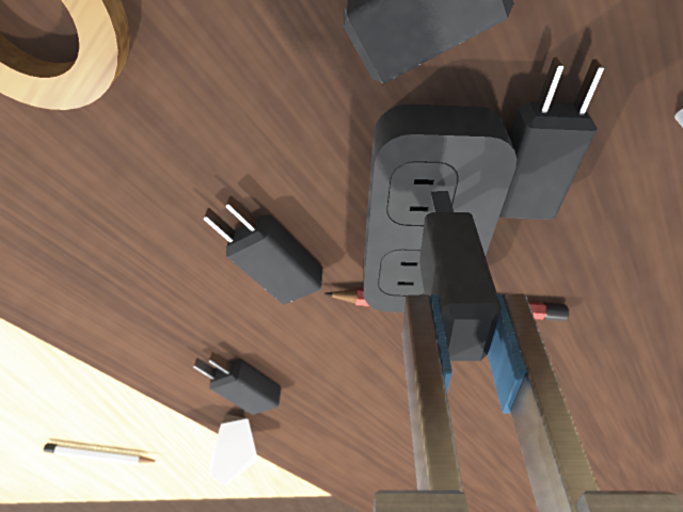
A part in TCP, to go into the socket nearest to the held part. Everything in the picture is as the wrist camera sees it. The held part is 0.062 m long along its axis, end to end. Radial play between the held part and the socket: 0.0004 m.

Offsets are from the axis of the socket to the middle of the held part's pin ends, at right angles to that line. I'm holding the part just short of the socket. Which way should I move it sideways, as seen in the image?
Left.
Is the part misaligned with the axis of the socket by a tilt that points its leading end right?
no
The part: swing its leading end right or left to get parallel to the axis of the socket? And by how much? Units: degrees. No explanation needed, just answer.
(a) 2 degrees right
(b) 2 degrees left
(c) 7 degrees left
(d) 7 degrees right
a
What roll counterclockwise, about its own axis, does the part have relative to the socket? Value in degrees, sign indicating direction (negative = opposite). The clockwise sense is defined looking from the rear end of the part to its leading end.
+3
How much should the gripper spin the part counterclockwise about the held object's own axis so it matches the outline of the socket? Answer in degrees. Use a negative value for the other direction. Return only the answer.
-3
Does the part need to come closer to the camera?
Yes.
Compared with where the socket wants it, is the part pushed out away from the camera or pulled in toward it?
Pushed out
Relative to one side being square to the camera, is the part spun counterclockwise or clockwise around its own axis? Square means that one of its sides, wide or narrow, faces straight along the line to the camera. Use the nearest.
clockwise
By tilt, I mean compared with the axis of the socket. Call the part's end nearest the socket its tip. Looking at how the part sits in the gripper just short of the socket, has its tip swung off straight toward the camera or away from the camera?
Its tip has swung 3° away from the camera.
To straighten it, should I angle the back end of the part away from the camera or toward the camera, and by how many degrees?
Away from the camera, 3 degrees
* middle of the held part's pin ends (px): (437, 206)
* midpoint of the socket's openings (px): (421, 195)
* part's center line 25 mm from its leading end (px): (447, 251)
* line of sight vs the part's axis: 38 degrees
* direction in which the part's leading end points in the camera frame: [0.01, -0.67, 0.74]
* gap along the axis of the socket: 3 mm
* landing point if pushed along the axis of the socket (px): (436, 202)
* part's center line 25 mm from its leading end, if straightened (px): (445, 254)
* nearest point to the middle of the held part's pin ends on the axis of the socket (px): (422, 200)
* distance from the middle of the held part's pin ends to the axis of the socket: 7 mm
